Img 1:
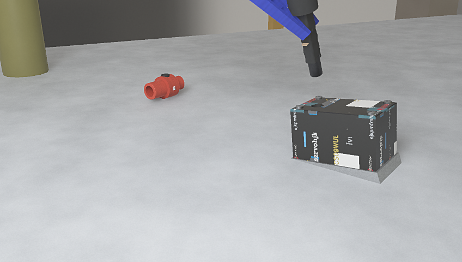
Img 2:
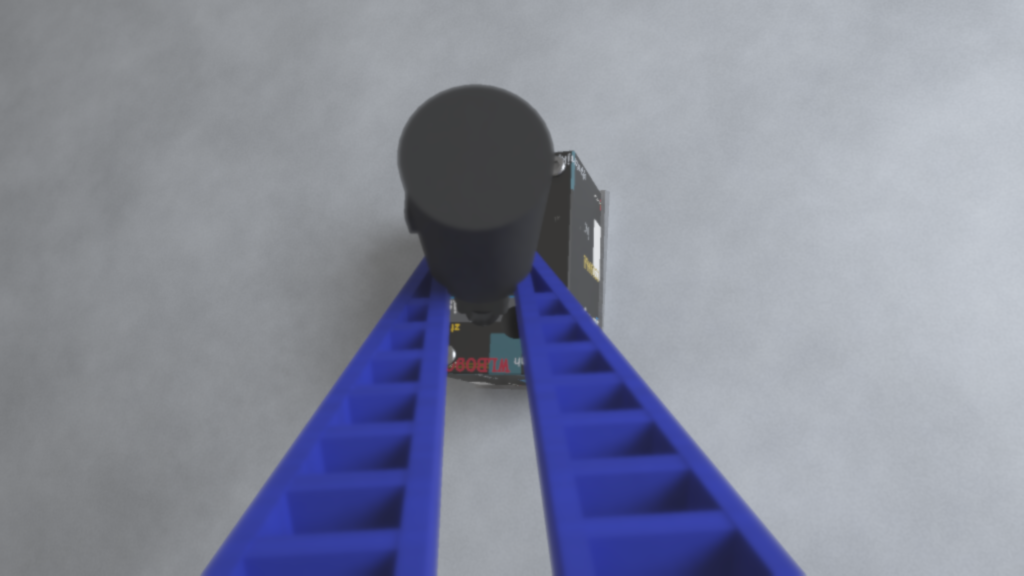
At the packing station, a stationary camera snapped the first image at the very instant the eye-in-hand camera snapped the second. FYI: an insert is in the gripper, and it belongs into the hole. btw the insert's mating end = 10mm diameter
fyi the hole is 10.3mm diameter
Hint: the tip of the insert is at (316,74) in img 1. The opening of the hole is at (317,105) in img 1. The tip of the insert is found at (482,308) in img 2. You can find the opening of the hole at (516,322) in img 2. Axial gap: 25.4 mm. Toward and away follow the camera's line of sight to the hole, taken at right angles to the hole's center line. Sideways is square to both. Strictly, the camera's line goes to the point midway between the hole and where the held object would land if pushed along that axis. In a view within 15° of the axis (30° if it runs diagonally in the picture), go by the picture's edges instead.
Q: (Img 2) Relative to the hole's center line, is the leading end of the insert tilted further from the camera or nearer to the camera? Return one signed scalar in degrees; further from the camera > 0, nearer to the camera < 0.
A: +17

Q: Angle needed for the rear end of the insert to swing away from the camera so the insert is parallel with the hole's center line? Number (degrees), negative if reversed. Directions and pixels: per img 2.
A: +17

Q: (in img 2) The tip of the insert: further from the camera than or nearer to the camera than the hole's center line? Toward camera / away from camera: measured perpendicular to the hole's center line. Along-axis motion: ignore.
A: further

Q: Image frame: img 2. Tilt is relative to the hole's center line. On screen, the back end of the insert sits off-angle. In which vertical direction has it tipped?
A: Up

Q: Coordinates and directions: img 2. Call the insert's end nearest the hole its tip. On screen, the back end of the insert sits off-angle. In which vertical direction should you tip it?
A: Down
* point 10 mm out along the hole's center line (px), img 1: (316,93)
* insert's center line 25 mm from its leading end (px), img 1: (310,46)
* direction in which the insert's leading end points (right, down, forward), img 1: [0.28, 0.79, 0.54]
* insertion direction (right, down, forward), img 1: [0.10, 0.95, 0.28]
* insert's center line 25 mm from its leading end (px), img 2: (481,286)
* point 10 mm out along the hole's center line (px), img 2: (506,316)
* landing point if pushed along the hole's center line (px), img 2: (512,323)
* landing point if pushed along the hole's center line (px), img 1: (317,105)

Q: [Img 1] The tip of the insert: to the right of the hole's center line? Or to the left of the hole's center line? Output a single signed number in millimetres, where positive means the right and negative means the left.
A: +0.2

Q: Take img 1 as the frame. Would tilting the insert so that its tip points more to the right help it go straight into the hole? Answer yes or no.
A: no

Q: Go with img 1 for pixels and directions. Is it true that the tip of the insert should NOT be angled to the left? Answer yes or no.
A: no
